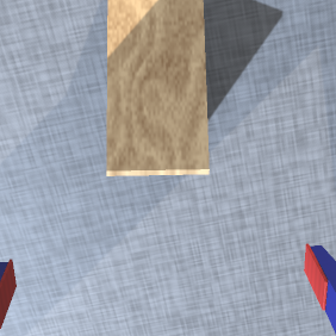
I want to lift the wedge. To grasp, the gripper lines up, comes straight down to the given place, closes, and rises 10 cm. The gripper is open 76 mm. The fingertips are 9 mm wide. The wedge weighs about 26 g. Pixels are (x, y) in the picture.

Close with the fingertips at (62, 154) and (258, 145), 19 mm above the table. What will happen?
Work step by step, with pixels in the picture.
Way in: clear.
The fingers overlap it by 17 mm from their tips.
Width at the pads: 36 mm
Once gripped, the pads press on it head-on.
Weight: about 26 g
Center of mass: (156, 97), 20 mm horizontally from the middle of where it's gripped
The pads can hold that.
Answer: It's held firmly, and lifts cleanly.
